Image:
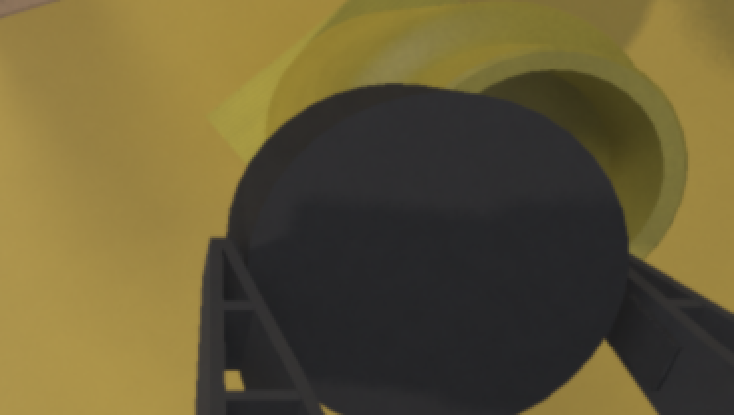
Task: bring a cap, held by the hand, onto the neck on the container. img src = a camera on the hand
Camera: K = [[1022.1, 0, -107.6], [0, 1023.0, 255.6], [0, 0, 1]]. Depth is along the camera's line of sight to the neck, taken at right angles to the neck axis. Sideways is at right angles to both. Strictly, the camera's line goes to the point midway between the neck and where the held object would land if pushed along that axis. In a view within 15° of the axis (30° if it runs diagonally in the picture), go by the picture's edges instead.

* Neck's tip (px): [540, 179]
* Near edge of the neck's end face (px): [423, 123]
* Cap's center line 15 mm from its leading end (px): [410, 254]
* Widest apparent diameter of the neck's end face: 284 px
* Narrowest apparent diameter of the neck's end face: 245 px
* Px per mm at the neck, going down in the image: 7.0
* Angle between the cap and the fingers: 25°
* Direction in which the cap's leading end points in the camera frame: [0.20, -0.21, 0.96]
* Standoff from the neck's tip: 11.7 mm
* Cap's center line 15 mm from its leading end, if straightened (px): [410, 254]
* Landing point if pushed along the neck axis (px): [362, 219]
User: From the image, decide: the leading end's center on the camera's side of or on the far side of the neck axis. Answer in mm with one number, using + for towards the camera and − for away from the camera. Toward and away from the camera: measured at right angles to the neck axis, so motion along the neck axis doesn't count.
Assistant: 19.4
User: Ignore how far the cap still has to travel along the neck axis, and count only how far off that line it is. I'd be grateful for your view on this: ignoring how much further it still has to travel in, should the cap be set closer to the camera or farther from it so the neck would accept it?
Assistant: farther
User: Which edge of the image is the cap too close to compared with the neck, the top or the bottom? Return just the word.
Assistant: bottom
